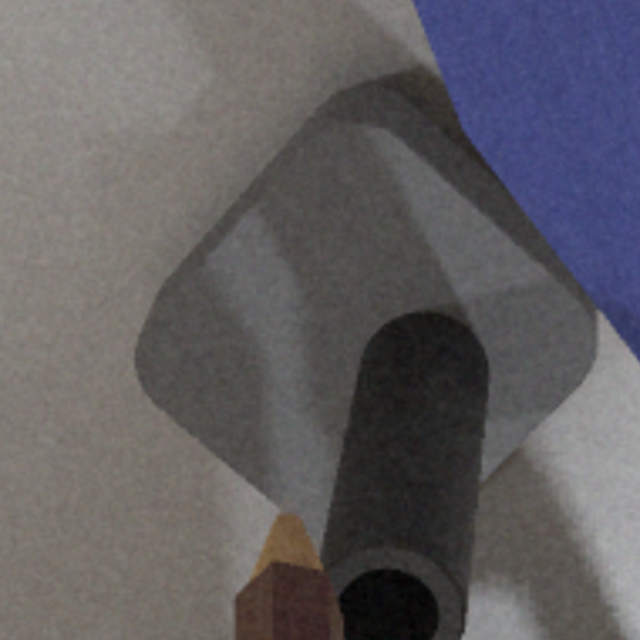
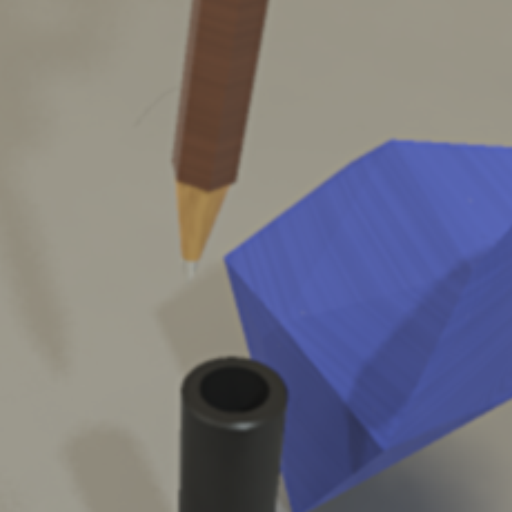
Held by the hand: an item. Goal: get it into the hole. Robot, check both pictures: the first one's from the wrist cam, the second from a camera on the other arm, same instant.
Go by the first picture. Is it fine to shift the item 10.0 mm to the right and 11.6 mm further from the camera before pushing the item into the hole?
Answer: Not yet. Swing the item's tail end 6 degrees to the left, pivoting on its leading end. Then make that move, and guide it straight in.
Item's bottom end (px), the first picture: [287, 502]
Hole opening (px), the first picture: [387, 615]
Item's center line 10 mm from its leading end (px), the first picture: [288, 561]
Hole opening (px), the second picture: [234, 389]
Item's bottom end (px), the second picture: [187, 281]
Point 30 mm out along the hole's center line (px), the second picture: [247, 180]
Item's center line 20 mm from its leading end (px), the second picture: [207, 151]
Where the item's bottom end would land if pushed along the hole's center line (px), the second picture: [186, 319]
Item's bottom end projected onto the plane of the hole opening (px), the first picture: [295, 470]
